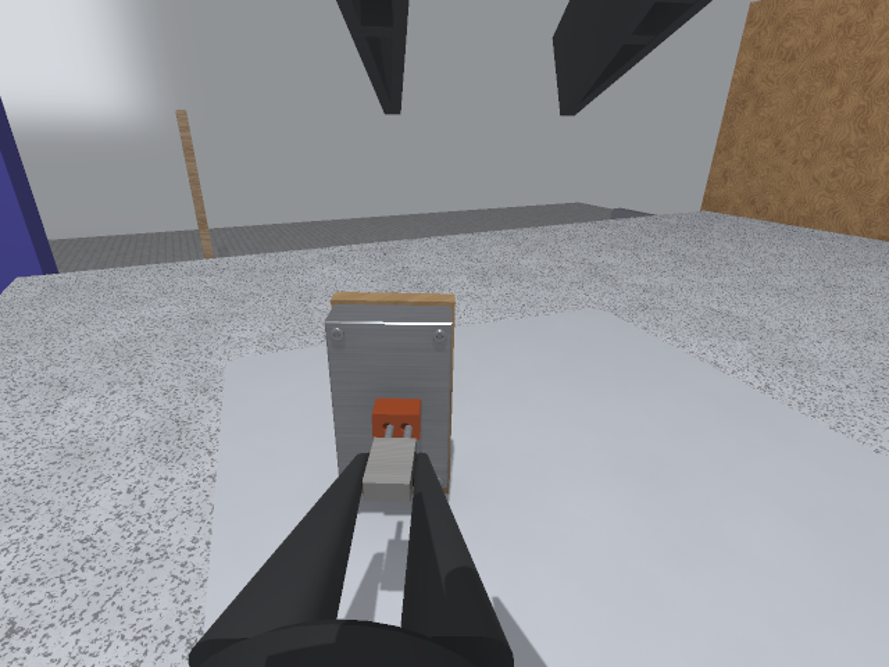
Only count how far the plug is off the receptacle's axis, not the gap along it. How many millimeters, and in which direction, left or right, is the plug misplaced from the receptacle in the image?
2 mm, right
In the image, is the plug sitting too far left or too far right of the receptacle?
Right
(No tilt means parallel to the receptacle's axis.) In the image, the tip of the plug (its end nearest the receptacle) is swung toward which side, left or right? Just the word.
right
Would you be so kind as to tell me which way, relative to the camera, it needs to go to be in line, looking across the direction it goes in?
Away from the camera
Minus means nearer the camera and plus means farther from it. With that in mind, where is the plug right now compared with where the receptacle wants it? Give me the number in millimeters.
-6 mm
